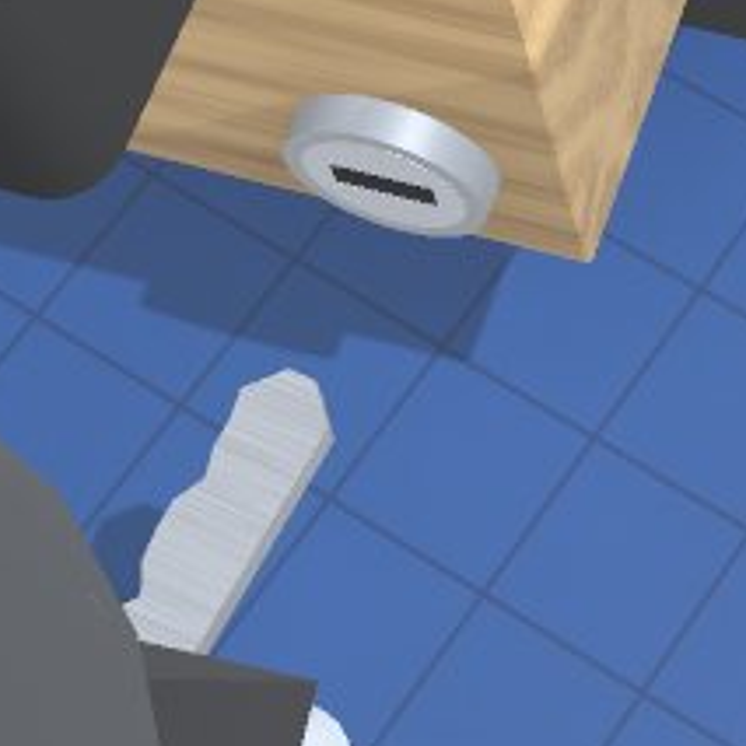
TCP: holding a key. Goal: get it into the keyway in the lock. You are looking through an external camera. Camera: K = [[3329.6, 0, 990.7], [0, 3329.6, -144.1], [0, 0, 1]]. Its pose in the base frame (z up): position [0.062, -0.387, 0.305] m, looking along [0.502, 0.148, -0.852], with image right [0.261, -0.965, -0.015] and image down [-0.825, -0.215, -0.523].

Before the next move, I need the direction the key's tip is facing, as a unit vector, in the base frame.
[0.99, -0.16, -0.01]

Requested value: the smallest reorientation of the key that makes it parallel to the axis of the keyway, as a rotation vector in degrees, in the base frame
[0, 0, 9]

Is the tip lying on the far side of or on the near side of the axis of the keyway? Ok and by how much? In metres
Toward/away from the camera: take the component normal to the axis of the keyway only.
0.0000 m

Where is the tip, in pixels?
(305, 381)

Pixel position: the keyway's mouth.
(384, 185)

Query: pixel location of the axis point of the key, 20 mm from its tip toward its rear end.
(173, 599)

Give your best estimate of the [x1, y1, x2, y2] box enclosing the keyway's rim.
[328, 163, 438, 206]

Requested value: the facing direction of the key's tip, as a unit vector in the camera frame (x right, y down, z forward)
[0.42, -0.78, 0.48]

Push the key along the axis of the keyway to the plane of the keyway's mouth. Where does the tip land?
(384, 185)

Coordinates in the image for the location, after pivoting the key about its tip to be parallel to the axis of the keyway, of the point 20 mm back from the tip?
(211, 613)
